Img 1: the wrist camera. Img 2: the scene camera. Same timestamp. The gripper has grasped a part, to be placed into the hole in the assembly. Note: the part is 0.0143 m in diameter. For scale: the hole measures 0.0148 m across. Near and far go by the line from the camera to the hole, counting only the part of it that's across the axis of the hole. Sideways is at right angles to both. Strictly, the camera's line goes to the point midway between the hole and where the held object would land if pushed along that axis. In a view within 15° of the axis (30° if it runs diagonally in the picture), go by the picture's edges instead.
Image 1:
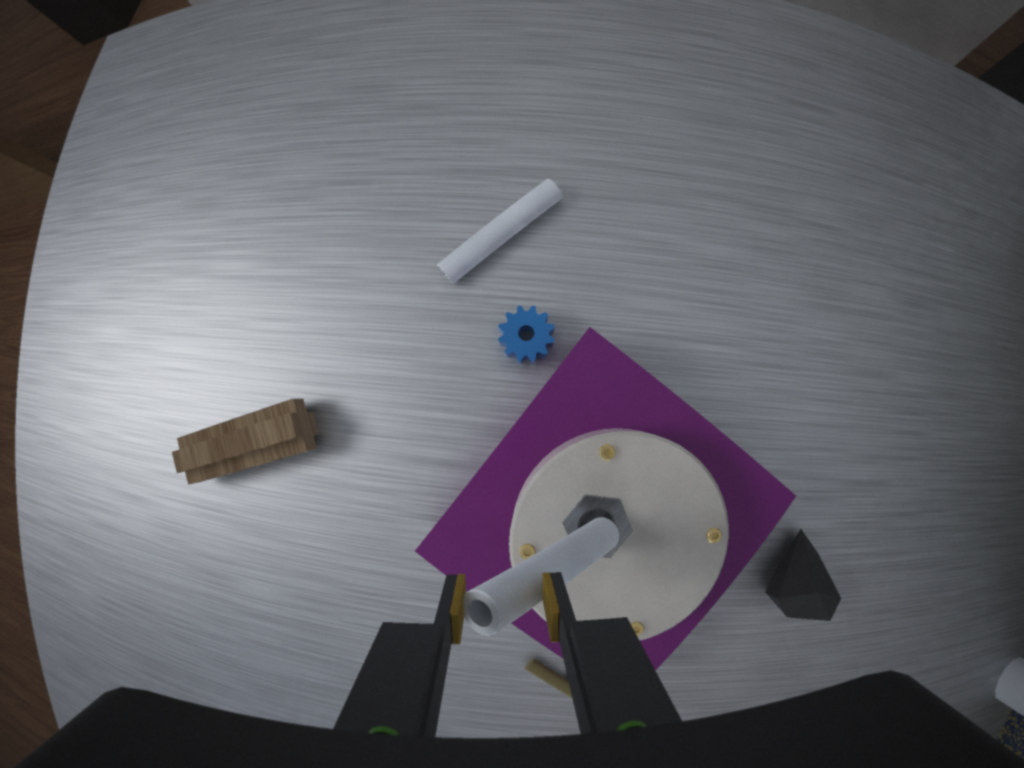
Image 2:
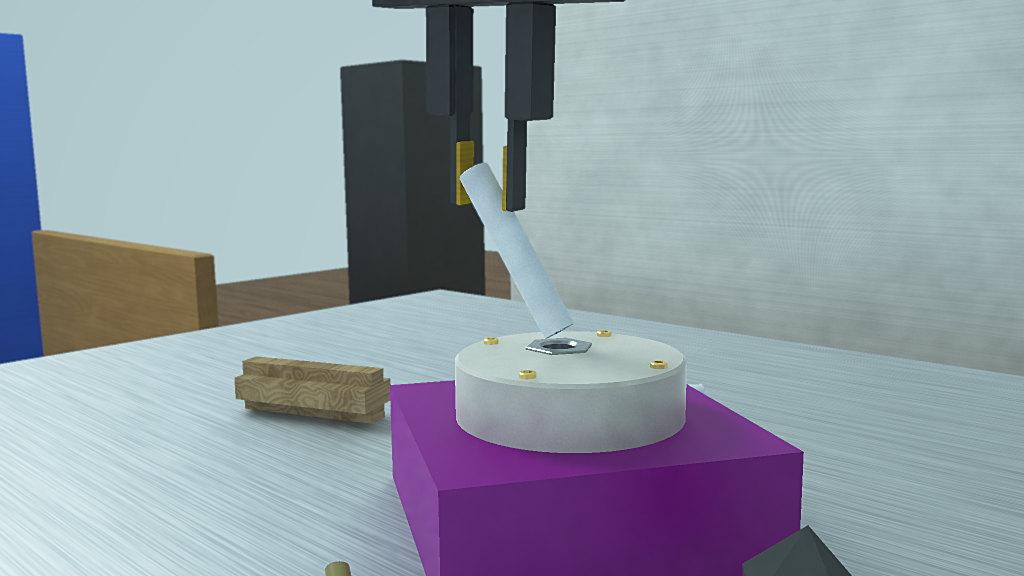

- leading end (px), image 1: [602, 534]
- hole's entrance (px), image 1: [598, 527]
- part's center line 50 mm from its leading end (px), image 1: [538, 577]
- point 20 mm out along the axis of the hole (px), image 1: [604, 539]
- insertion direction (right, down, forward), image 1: [0.05, 0.04, 1.00]
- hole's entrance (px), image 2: [559, 344]
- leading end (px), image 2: [559, 331]
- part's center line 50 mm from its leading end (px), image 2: [505, 230]
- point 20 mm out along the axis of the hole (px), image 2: [559, 299]
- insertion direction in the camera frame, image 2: [0.01, 0.99, 0.16]
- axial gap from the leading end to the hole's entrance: 6 mm
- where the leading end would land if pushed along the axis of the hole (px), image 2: [559, 345]
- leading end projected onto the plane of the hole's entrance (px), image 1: [601, 530]

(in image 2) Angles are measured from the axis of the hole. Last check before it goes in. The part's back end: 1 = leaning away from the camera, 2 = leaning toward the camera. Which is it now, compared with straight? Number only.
1

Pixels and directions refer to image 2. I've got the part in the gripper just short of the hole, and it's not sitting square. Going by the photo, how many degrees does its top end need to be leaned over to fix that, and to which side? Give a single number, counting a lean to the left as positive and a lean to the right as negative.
-28°

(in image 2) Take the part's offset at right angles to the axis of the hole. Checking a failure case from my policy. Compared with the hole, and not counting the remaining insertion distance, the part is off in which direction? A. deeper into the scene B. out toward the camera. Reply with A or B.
B

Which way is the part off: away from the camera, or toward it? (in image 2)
toward

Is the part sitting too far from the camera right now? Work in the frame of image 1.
Yes

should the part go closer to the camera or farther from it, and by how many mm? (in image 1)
closer to the camera, 2 mm

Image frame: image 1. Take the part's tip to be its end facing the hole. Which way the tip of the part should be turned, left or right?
It should be turned to the left.
